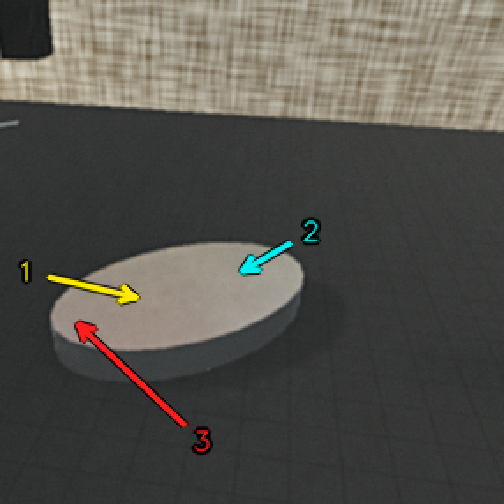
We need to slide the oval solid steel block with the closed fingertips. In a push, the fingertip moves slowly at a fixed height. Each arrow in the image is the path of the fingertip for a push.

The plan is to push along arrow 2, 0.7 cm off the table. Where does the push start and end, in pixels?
From (289, 243) to (243, 270)

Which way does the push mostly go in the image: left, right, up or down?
left

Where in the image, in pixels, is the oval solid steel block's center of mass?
(185, 303)

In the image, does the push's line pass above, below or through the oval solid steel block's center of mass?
Through it

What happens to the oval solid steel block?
It slides along with almost no turn.
